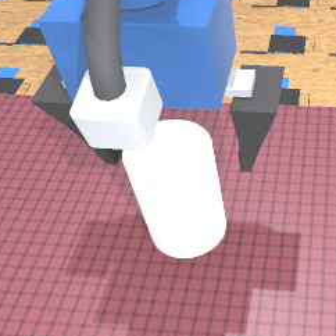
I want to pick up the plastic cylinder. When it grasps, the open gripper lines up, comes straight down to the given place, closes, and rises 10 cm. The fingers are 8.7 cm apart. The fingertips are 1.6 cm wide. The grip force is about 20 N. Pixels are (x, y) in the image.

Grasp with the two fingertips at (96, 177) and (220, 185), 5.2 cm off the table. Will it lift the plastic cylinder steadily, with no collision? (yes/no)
yes
